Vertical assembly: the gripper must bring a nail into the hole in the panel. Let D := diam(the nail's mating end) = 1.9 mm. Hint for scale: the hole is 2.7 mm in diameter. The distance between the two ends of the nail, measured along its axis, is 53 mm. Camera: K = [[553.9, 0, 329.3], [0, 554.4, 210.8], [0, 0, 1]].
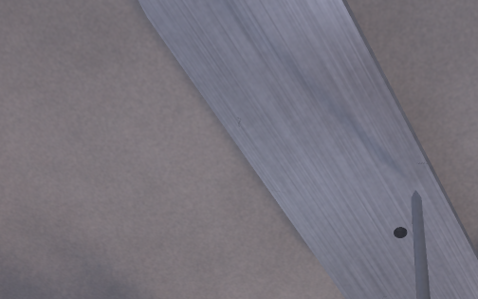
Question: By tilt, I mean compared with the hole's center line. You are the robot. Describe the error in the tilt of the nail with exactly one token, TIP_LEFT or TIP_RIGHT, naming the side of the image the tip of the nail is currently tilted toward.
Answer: TIP_RIGHT
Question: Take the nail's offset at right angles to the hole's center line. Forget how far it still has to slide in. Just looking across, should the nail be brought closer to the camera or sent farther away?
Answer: farther away
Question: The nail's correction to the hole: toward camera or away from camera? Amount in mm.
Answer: Away from camera, 9.7 mm.
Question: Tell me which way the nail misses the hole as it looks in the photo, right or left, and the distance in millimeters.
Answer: Right, 4.0 millimeters
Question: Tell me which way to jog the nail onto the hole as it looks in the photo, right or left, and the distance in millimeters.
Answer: Left, 4.0 millimeters
